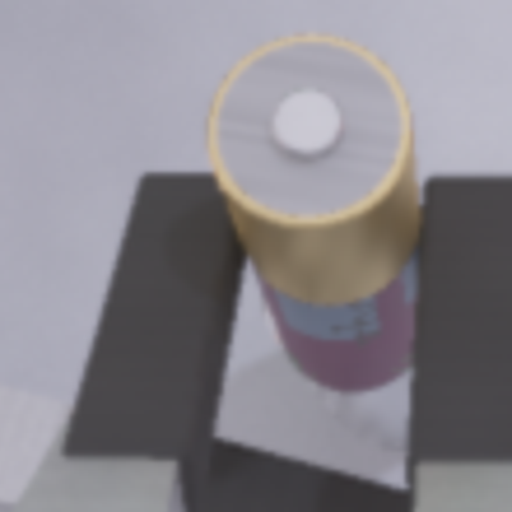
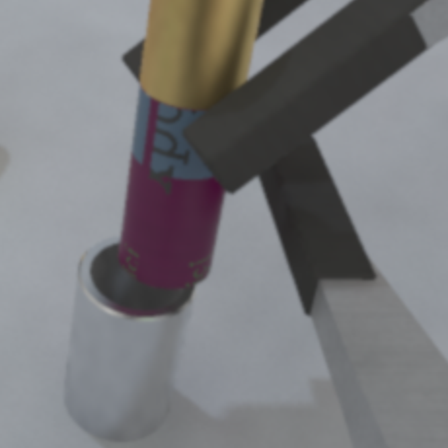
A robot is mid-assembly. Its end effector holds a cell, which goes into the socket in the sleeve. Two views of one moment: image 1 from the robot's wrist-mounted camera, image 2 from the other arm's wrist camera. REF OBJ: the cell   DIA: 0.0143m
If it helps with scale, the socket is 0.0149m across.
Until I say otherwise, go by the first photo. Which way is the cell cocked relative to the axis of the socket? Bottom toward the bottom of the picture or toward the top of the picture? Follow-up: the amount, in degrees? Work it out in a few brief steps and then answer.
Bottom at [354, 320]
50 mm back along its center line: [309, 127]
If it were straight, that would be at [217, 105]
The difference has a component of 24.2 px toward the bottom of the picture
At about 13.32 px/mm, that's 24.2 / 13.32 = 1.8 mm
Its top leans asin(1.8 / 50) = 2° that way, so its bottom points toward the top of the picture
So: 2° up
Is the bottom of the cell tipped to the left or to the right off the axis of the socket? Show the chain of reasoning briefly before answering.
Bottom at [354, 320]
50 mm back along its center line: [309, 127]
If it were straight, that would be at [217, 105]
The difference has a component of 91.2 px to the right
At about 14.13 px/mm, that's 91.2 / 14.13 = 6.5 mm
Its top leans asin(6.5 / 50) = 7° that way, so its bottom points to the left
So: Left
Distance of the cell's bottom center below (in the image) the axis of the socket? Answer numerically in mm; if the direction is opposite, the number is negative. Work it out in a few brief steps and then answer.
Bottom at [354, 320], socket at [353, 281]
Gap along the axis ≈ 1.3 mm
Pushed straight in, it lands at [356, 324]
Its miss has a component of 43.2 px toward the bottom of the picture
Scale that way ≈ 10.03 px/mm
Offset = 43.2 / 10.03 = 4.3 mm
So: 4.3
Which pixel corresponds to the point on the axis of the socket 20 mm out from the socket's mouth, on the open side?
[308, 207]
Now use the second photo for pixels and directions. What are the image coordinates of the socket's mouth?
[138, 274]
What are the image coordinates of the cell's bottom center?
[164, 261]
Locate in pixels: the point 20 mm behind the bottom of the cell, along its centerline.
[181, 150]
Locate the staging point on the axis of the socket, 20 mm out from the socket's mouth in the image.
[155, 174]
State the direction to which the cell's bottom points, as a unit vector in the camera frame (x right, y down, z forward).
[-0.04, 0.83, 0.55]
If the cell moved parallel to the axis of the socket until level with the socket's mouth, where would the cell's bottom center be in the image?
[163, 268]
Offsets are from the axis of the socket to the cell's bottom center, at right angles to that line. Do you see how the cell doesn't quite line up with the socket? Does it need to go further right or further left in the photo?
It needs to go further left.
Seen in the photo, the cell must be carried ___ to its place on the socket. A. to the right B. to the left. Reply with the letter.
B
